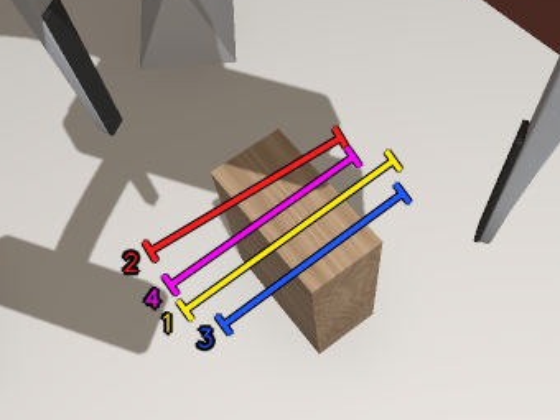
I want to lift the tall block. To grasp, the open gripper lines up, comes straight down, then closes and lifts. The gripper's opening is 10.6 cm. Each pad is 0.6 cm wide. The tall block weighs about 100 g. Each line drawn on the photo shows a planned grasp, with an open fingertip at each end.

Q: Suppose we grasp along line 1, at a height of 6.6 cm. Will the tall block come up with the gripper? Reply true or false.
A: true
